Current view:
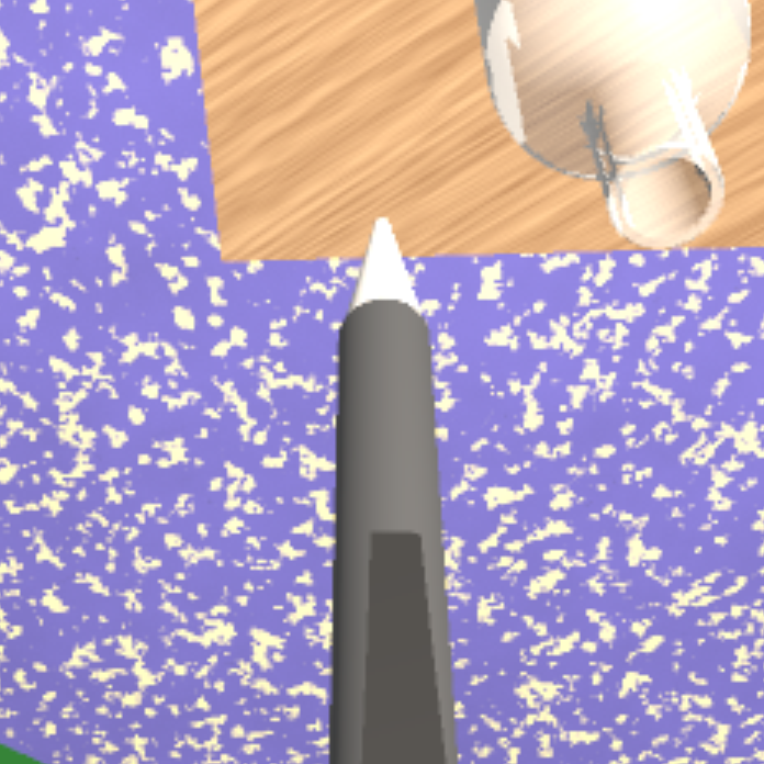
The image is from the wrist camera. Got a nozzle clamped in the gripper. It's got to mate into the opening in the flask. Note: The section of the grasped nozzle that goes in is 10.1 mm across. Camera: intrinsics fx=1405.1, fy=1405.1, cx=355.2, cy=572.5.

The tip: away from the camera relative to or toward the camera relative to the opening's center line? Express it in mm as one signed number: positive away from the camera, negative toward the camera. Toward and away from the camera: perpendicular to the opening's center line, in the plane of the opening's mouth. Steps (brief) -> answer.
Tip at (381, 224), opening at (666, 198)
Gap along the axis ≈ 7.7 mm
Pushed straight in, it lands at (381, 197)
Its miss has a component of 62.8 px toward the camera
Scale that way ≈ 6.58 px/mm
Offset = 62.8 / 6.58 = 9.5 mm
Final answer: -9.5
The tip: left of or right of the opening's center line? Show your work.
Tip at (381, 224), opening at (666, 198)
Gap along the axis ≈ 7.7 mm
Pushed straight in, it lands at (381, 197)
Its miss has a component of 280.9 px left
Scale that way ≈ 7.35 px/mm
Offset = 280.9 / 7.35 = 38.2 mm
Final answer: left
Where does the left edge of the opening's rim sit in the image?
(622, 208)
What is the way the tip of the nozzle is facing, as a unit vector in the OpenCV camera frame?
[0.00, -0.67, 0.74]
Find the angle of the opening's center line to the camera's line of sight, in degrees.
30°
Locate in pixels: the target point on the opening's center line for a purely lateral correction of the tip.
(675, 226)
